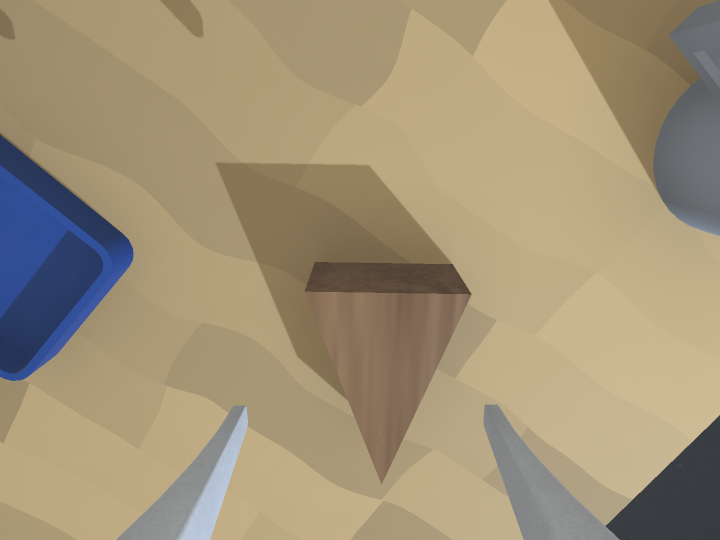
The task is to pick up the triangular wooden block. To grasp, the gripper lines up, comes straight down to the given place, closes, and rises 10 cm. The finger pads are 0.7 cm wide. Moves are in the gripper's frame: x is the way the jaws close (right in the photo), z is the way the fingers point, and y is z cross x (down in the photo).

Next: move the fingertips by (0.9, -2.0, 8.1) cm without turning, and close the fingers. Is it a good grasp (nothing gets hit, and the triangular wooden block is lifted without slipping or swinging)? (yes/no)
no
